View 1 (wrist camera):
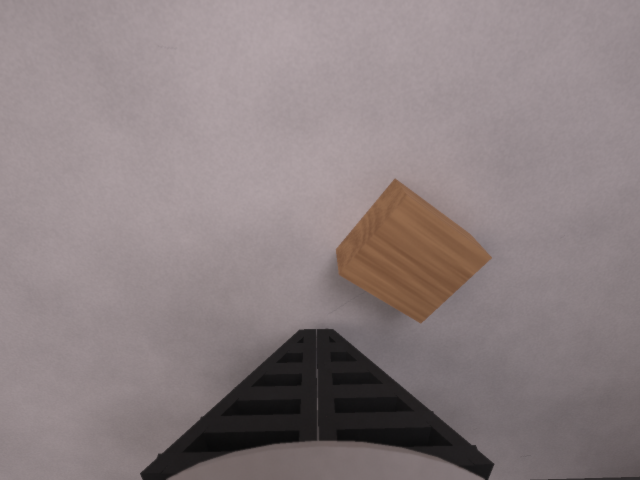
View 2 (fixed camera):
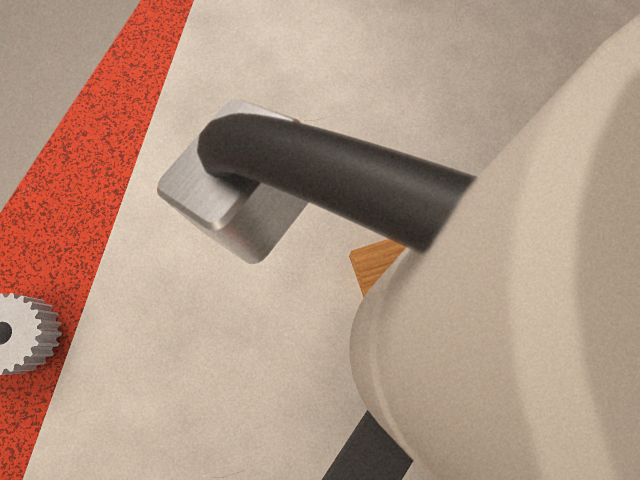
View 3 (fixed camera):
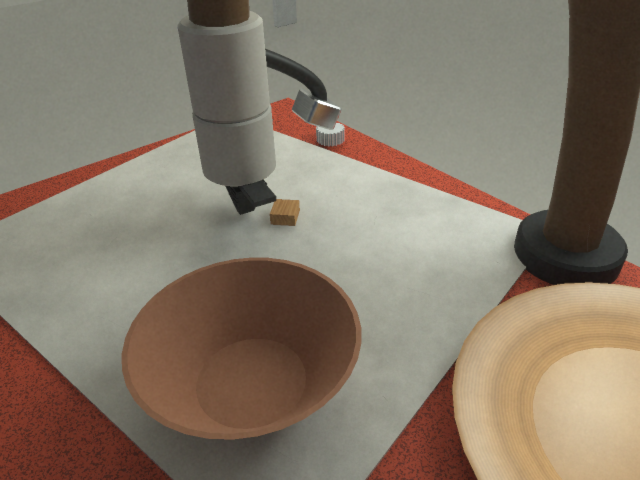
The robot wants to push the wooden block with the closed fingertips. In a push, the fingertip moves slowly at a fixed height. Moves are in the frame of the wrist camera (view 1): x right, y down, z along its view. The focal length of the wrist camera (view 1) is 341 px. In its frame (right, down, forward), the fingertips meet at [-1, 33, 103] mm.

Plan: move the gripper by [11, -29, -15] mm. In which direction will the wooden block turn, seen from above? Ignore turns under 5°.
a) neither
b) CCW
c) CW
c

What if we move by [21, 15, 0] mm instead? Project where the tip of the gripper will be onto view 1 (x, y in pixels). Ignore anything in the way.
[386, 396]
